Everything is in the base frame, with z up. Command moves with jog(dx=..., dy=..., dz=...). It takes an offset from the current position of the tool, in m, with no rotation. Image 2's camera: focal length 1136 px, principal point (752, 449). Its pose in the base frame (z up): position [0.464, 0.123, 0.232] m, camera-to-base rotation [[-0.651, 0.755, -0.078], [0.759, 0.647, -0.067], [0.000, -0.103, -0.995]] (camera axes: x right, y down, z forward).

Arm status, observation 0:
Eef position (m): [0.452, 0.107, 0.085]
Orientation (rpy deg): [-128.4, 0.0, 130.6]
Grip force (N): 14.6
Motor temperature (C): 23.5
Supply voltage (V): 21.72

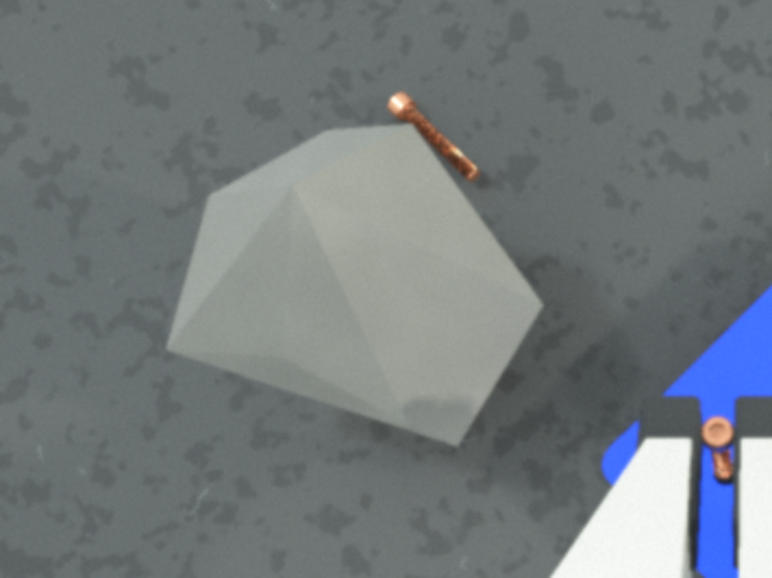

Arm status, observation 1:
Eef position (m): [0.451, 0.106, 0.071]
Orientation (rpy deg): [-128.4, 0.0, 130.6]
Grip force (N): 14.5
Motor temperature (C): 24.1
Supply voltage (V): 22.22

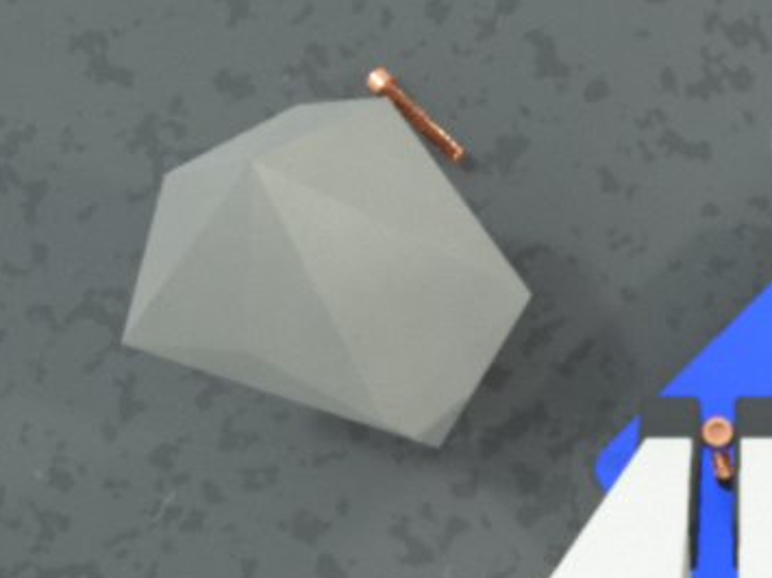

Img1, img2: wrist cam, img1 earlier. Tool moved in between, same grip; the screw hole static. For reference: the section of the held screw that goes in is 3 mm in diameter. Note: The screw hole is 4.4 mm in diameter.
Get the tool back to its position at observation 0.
jog(dx=0.001, dy=0.001, dz=0.014)
